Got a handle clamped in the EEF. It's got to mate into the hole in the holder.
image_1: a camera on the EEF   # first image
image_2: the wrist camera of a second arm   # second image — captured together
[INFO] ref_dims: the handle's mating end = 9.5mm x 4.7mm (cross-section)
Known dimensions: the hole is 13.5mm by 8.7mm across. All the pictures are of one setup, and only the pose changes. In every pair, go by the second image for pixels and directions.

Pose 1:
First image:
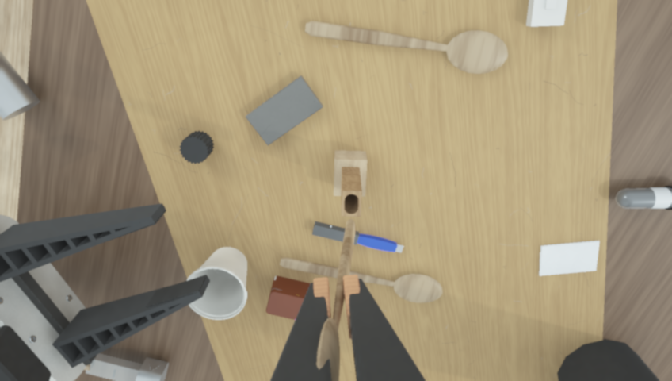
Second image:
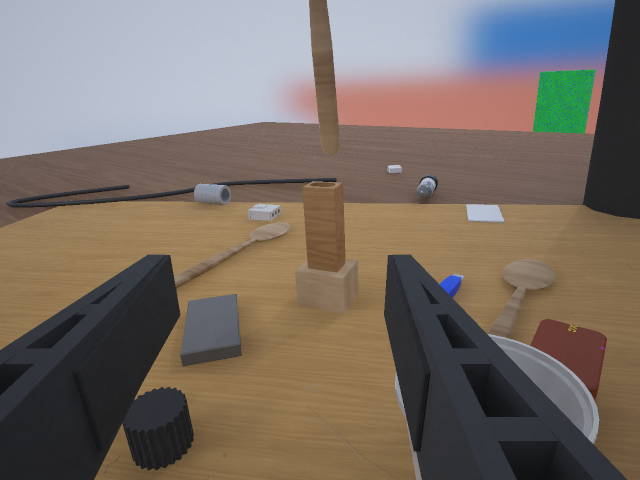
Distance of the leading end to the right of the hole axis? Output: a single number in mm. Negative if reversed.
5.0
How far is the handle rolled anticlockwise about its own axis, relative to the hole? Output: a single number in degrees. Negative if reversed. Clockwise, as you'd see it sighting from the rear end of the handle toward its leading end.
9
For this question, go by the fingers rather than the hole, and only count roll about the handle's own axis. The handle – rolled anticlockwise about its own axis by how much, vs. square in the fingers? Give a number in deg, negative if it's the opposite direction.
3
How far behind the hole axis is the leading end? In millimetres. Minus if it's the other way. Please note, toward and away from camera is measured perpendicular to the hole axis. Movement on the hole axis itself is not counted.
-2.2
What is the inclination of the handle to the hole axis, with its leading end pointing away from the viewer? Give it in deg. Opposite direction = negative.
4
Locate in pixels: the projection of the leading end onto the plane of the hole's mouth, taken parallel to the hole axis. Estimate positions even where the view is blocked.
(332, 185)
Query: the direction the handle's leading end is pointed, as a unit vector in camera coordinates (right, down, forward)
[0.09, 0.90, 0.42]
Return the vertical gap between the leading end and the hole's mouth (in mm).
15.8 mm

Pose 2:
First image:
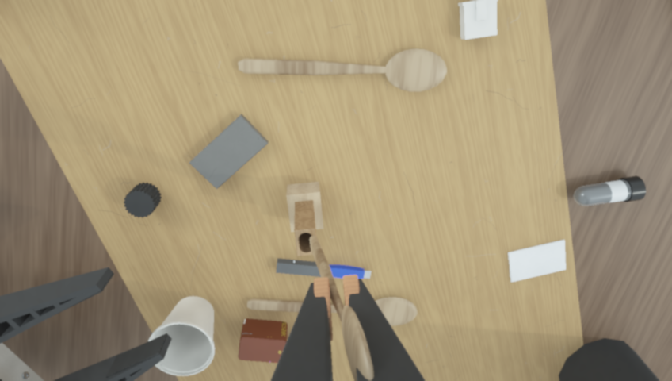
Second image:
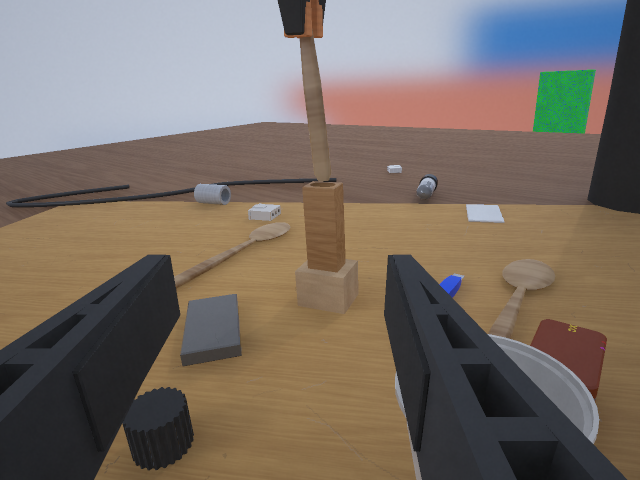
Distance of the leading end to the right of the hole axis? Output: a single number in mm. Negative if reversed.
0.6
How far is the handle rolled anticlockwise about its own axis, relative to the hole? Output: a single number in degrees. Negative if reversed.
0
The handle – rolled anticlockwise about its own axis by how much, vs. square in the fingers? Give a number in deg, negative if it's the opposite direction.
1
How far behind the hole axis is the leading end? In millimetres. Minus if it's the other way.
4.4
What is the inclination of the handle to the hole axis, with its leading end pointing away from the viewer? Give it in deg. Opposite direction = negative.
-9
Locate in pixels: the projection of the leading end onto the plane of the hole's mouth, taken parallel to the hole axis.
(323, 182)
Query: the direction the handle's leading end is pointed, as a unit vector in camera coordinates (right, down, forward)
[0.12, 0.97, 0.20]
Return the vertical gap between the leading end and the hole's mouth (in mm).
0.8 mm

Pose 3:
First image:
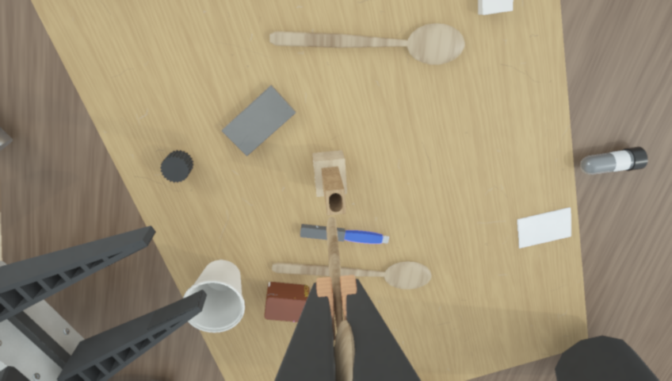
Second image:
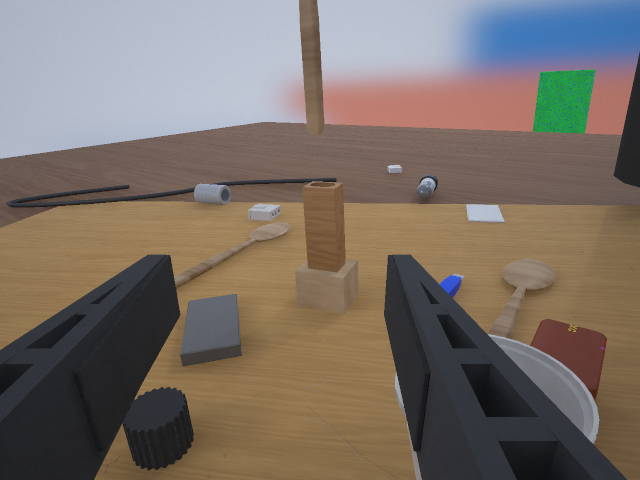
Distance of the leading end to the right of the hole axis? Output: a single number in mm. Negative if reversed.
-1.9
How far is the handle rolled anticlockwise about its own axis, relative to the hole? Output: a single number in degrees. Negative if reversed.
-14
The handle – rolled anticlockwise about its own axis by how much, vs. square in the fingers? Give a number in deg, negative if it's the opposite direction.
-14
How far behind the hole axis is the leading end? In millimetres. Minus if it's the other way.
-4.6
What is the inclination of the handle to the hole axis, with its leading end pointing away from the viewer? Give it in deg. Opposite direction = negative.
2
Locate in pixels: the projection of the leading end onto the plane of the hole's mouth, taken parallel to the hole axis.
(319, 187)
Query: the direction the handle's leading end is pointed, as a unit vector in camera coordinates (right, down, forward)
[0.05, 0.92, 0.39]
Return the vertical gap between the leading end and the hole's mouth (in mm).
25.6 mm
